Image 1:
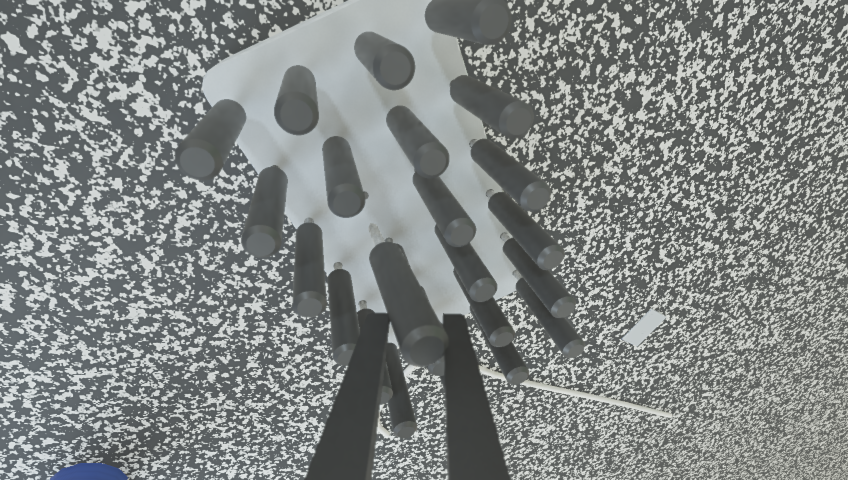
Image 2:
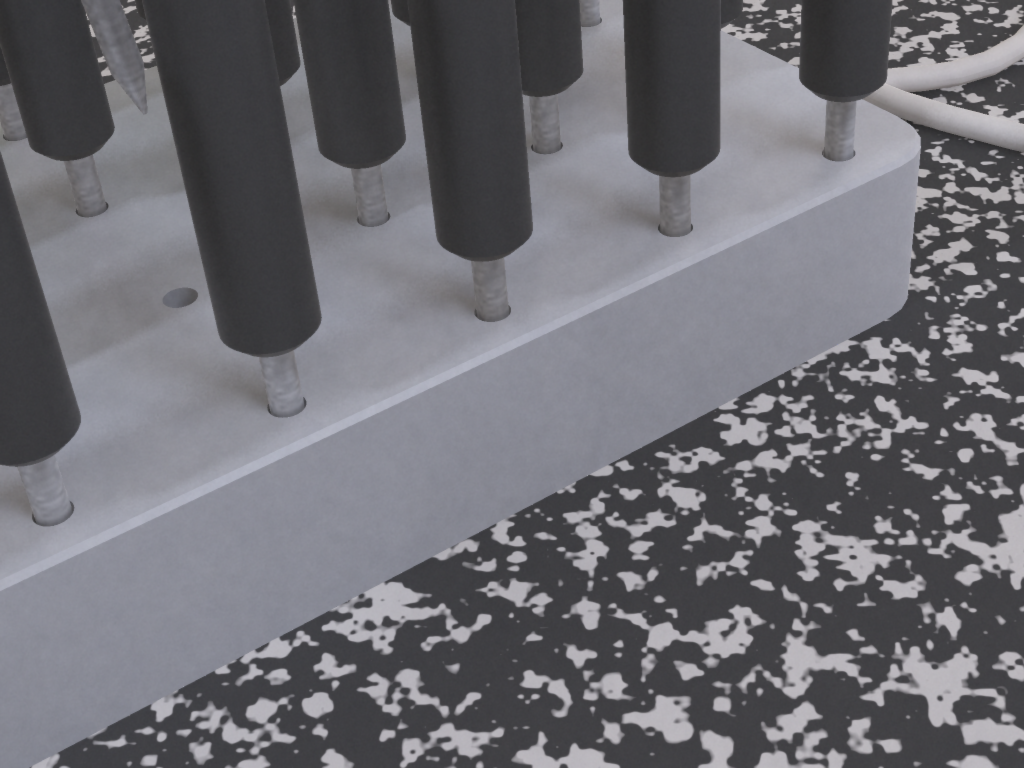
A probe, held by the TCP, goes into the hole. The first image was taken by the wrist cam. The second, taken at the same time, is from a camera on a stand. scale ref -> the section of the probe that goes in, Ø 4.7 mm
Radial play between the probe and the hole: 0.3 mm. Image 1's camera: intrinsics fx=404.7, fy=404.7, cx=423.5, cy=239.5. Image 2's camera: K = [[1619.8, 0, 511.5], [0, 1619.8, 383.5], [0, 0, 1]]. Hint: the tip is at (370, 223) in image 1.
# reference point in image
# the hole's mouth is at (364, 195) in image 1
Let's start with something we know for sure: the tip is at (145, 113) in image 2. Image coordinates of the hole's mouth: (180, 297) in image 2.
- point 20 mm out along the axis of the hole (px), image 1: (368, 211)
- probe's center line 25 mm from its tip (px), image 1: (379, 242)
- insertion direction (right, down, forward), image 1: [-0.24, -0.49, 0.84]
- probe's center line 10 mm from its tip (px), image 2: (119, 48)
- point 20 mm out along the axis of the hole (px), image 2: (152, 183)
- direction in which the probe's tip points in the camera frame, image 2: [0.21, 0.77, 0.60]
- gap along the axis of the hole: 31.2 mm
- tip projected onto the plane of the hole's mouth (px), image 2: (189, 297)
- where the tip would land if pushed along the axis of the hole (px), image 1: (363, 197)

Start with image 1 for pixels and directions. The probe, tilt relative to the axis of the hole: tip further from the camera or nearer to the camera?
further

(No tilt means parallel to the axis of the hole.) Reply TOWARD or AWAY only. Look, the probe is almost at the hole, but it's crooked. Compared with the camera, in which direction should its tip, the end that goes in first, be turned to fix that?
TOWARD

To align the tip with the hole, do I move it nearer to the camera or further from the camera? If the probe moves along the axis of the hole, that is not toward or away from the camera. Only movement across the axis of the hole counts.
nearer

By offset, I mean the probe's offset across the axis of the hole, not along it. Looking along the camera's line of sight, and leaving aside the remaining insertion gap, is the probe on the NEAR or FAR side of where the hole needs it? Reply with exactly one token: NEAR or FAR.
FAR

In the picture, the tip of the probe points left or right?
left

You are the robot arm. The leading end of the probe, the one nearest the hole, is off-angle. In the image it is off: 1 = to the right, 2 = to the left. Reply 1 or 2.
2

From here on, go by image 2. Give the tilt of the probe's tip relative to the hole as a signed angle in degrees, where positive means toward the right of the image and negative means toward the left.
+8°

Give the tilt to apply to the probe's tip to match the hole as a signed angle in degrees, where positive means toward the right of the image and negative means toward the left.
-8°
